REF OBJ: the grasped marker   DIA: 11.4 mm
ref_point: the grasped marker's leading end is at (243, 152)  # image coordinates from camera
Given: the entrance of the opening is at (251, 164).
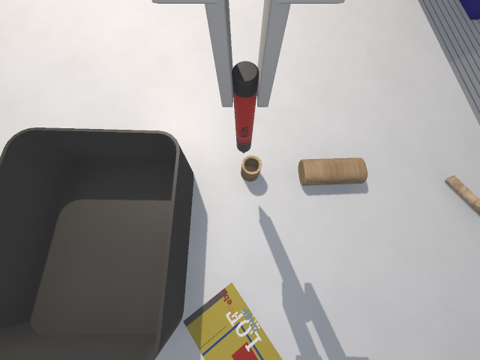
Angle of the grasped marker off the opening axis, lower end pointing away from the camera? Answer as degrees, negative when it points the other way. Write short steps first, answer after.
Lower end at (243, 152)
50 mm back along its center line: (244, 127)
If it were straight, that would be at (247, 120)
The difference has a component of 7.3 px towards the camera
At about 1.33 px/mm, that's 7.3 / 1.33 = 5.5 mm
Its upper end leans asin(5.5 / 50) = 6° that way, so its lower end points away from the camera
Final answer: 6

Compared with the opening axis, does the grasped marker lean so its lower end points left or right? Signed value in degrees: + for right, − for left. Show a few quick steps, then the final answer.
Lower end at (243, 152)
50 mm back along its center line: (244, 127)
If it were straight, that would be at (247, 120)
The difference has a component of 2.1 px left
At about 1.54 px/mm, that's 2.1 / 1.54 = 1.4 mm
Its upper end leans asin(1.4 / 50) = 2° that way, so its lower end points right
Final answer: 2

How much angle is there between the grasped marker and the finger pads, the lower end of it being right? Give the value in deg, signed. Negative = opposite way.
0

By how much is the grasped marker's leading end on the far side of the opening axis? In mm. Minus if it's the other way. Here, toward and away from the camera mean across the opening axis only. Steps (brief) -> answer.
Lower end at (243, 152), opening at (251, 164)
Gap along the axis ≈ 30.2 mm
Pushed straight in, it lands at (242, 165)
Its miss has a component of 2.9 px towards the camera
Scale that way ≈ 0.91 px/mm
Offset = 2.9 / 0.91 = 3.2 mm
Final answer: -3.2

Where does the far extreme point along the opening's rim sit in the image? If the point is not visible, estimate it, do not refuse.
(253, 157)

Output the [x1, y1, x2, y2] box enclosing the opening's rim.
[244, 157, 259, 171]

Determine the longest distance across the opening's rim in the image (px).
15

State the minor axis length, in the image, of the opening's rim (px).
14

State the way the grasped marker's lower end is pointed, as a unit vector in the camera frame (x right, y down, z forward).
[0.00, 0.21, 0.98]

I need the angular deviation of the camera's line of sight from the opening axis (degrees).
23
